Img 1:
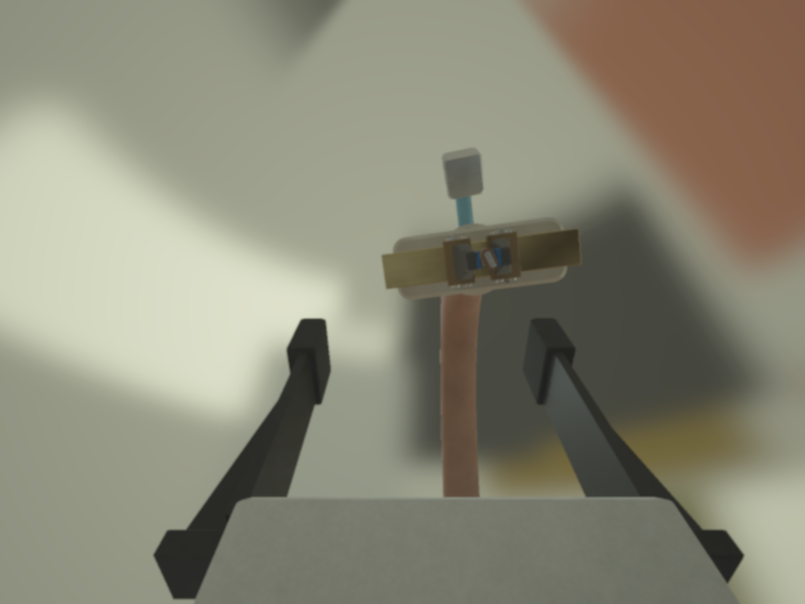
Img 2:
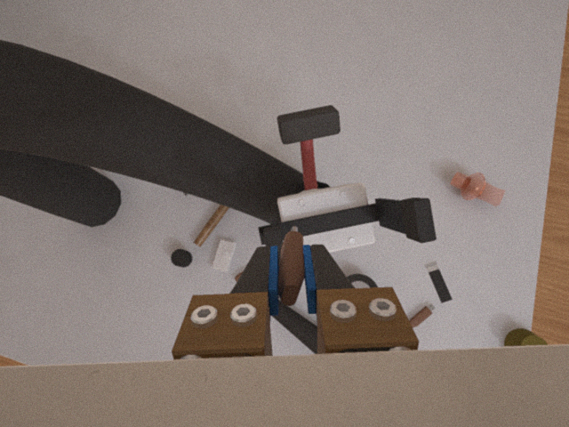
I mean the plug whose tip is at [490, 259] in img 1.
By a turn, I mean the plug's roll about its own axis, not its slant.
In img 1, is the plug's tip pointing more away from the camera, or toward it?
toward

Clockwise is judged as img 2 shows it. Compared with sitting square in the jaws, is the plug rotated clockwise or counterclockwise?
clockwise

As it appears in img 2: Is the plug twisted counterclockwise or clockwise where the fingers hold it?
clockwise

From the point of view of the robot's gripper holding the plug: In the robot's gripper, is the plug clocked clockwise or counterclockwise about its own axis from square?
clockwise
